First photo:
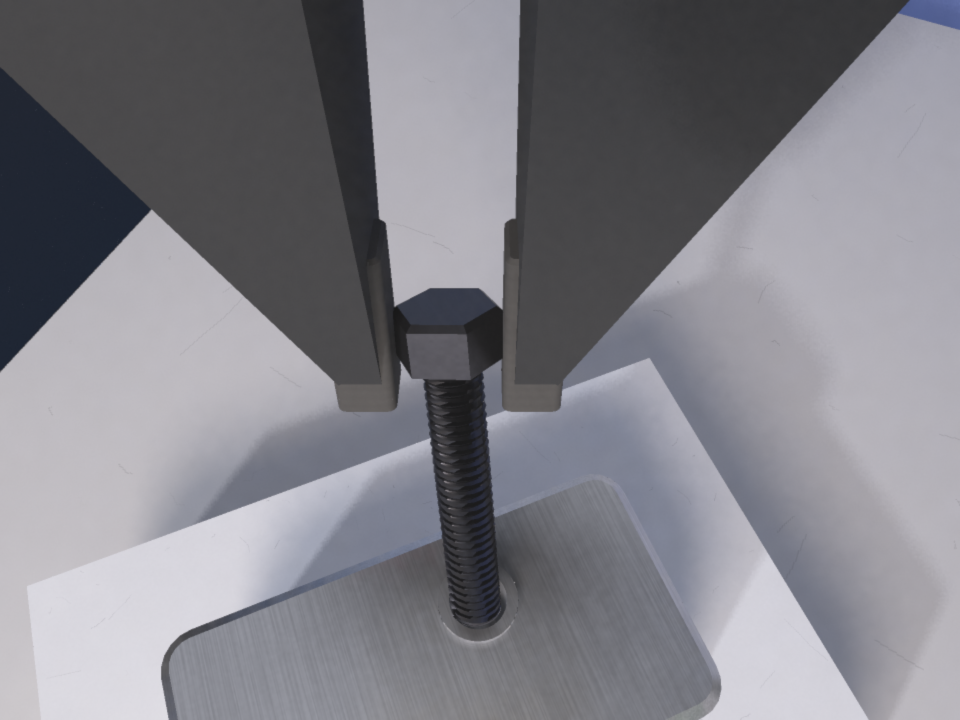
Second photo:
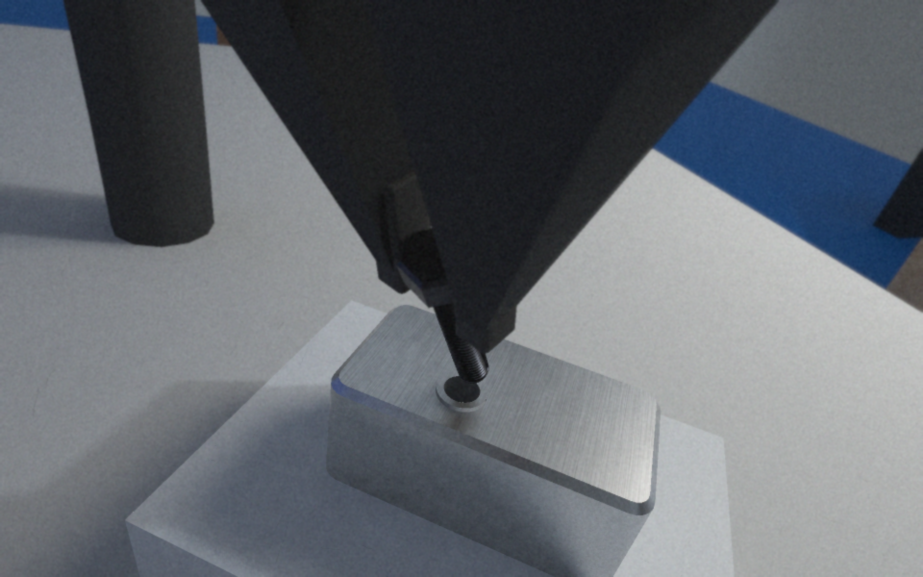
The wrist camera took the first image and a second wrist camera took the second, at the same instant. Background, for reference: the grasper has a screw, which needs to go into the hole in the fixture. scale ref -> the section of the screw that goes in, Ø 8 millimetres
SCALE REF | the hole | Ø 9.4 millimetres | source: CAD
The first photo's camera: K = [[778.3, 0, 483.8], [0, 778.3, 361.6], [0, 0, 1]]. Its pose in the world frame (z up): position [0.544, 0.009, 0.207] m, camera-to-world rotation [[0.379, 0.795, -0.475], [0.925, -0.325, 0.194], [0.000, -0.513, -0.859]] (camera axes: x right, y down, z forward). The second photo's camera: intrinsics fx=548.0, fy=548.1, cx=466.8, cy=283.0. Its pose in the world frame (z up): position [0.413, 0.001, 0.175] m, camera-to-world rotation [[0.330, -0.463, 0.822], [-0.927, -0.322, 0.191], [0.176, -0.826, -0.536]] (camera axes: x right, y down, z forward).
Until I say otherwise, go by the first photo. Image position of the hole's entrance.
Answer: (478, 599)
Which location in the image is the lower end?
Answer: (476, 608)
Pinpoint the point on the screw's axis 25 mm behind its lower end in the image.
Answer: (463, 477)
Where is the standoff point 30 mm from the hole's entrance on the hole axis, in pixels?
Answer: (476, 541)
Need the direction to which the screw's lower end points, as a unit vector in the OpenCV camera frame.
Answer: [0.07, 0.88, 0.48]
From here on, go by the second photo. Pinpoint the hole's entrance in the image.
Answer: (462, 389)
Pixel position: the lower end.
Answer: (473, 369)
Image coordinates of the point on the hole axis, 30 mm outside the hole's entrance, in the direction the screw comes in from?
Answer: (485, 291)
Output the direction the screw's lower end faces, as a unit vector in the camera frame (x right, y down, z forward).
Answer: [0.13, 0.52, 0.84]
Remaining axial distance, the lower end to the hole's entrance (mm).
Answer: 5.4 mm
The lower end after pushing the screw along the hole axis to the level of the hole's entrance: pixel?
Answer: (469, 385)
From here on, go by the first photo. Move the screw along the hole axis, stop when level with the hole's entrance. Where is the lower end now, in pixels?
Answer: (476, 616)
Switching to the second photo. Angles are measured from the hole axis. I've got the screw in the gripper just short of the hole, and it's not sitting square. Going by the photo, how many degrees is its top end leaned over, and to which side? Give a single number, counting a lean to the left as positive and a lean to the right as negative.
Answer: 13°
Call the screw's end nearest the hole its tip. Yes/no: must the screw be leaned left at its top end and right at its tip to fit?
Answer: no
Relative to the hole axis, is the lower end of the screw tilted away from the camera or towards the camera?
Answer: Away
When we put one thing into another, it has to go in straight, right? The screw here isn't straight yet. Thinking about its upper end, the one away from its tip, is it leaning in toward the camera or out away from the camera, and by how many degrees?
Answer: In toward the camera, 28 degrees.
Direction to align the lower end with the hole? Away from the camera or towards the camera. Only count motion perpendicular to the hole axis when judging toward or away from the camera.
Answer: Towards
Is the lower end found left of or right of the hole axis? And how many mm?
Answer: Right, 1.6 mm
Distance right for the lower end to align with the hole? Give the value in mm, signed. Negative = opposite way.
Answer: -1.6
